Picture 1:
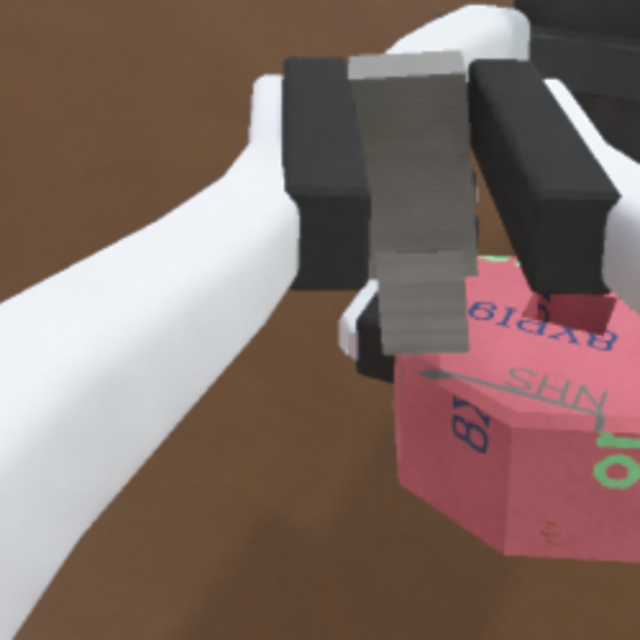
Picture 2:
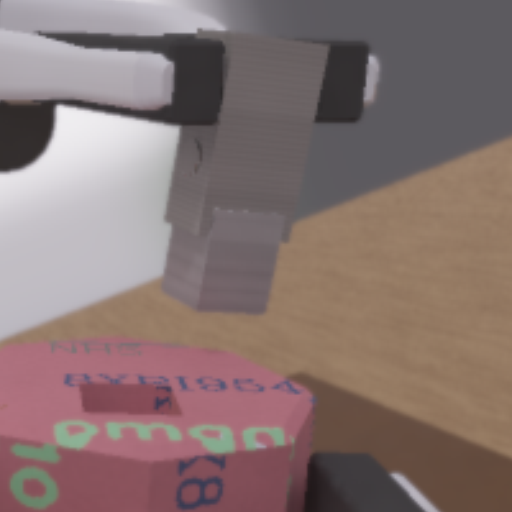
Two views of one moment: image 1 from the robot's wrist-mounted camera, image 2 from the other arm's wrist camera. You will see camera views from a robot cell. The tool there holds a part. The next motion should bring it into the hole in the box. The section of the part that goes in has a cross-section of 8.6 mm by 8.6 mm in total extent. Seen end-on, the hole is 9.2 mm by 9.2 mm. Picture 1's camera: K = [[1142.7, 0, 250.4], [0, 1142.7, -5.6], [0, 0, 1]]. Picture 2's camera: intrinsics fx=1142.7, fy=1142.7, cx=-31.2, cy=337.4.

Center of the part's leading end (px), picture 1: (425, 332)
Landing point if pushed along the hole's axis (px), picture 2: (208, 344)
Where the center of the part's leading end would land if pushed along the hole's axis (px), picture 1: (423, 372)
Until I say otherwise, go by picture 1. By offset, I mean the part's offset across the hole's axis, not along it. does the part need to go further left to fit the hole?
no
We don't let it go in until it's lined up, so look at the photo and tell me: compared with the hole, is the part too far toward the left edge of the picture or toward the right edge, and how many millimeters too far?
Toward the left edge, 15.2 mm
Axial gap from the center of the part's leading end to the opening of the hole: 4.7 mm
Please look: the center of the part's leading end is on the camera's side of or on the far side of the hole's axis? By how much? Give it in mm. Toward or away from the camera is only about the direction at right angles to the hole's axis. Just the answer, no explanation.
17.3 mm to the camera's side
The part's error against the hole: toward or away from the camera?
Toward
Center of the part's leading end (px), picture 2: (211, 303)
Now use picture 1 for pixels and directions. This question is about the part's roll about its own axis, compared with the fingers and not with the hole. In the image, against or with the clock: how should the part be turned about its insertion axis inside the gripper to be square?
against the clock
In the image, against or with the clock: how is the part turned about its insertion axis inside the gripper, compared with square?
with the clock
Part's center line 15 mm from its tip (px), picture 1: (415, 198)
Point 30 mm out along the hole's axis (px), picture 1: (590, 61)
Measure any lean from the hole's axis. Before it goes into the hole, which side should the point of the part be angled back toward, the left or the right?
It should be angled back toward the left.
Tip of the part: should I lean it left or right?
Left.
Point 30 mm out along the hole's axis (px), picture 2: (148, 78)
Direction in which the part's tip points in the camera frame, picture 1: [0.10, 0.97, 0.22]
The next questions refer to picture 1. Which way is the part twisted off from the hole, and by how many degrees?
Counterclockwise, 19.8°
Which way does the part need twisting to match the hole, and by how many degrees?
Clockwise, 19.8°
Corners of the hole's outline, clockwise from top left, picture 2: (78, 382), (170, 385), (183, 415), (83, 412)
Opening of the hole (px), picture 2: (128, 398)
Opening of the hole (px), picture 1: (570, 307)
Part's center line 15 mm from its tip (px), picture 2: (237, 170)
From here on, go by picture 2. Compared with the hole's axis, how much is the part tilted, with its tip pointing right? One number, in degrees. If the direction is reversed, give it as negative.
-6.0
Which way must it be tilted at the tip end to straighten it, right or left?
right
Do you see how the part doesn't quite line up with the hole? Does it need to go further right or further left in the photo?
It needs to go further left.
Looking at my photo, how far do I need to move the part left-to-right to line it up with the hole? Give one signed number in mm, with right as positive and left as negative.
-7.7 mm
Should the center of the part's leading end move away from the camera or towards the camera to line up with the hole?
Towards
